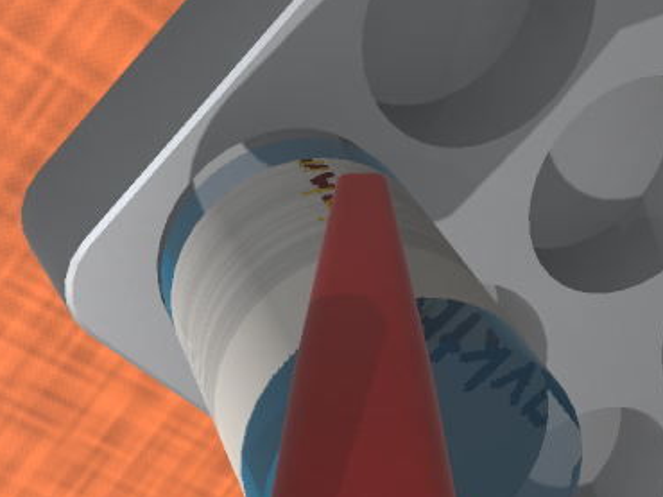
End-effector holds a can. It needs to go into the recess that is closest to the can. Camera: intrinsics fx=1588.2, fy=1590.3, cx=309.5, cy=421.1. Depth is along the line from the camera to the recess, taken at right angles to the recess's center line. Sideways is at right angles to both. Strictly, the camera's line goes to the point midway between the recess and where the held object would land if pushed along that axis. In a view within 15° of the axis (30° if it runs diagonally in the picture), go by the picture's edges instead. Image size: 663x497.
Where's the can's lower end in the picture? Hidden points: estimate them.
[289, 258]
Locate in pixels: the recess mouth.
[279, 249]
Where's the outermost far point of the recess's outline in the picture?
[344, 324]
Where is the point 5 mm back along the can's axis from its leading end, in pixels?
[299, 275]
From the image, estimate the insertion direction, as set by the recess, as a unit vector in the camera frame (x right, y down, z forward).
[-0.40, -0.52, 0.75]
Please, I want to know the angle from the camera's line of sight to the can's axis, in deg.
30.6
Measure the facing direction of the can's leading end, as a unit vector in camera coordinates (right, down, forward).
[-0.27, -0.52, 0.81]
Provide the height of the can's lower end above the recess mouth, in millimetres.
12.0
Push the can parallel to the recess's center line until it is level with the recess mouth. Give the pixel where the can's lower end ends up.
[254, 218]
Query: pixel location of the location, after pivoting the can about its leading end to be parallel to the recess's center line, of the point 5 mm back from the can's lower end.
[304, 275]
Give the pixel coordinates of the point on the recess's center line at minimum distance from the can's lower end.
[314, 289]
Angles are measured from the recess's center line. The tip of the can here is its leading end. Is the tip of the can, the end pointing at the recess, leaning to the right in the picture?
Yes
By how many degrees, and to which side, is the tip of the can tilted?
5.5° to the right
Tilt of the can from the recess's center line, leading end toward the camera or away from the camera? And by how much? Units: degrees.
5.8 degrees away
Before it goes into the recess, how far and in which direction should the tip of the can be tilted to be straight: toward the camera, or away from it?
5.8° toward the camera
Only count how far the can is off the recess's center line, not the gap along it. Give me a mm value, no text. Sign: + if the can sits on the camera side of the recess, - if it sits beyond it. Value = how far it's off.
6.5
